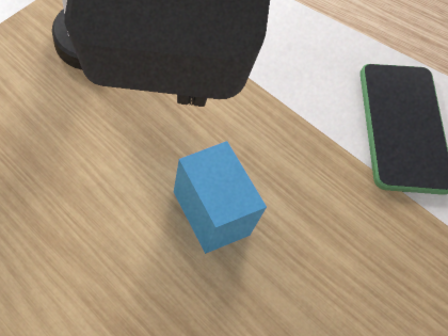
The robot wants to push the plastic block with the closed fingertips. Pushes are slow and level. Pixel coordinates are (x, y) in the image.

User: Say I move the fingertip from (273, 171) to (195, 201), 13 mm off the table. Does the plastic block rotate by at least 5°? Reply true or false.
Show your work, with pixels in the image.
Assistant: In the image, it goes mostly left.
The center of mass is at (215, 198). Projected to the push's height, it's at (212, 207).
The push's line passes above the center of mass.
Pushing left, above the center of mass, turns it counterclockwise.
Answer: true
